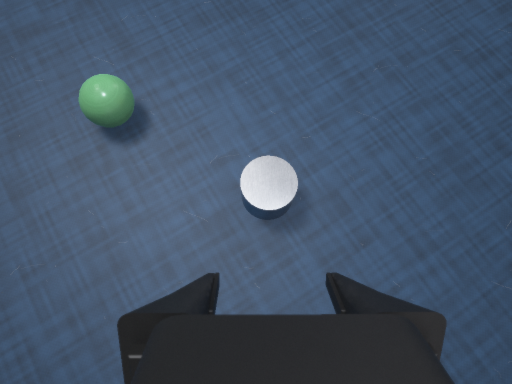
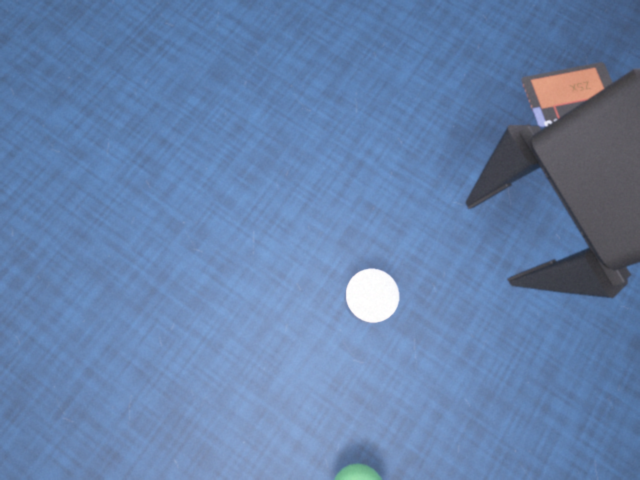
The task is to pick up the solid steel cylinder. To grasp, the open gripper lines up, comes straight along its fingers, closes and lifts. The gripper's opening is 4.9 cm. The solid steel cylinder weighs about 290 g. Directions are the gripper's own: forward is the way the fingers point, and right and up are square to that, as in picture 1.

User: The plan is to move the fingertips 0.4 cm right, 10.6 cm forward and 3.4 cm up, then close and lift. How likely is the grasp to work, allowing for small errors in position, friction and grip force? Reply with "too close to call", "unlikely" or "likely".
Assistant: unlikely

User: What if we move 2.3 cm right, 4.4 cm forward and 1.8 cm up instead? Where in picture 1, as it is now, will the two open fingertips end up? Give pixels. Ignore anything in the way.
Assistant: (266, 210) and (352, 210)

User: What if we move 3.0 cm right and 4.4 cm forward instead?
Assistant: (278, 238) and (362, 238)

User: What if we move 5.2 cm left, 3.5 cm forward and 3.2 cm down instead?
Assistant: (135, 296) and (220, 296)

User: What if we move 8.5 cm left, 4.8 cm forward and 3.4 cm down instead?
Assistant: (88, 286) and (168, 286)
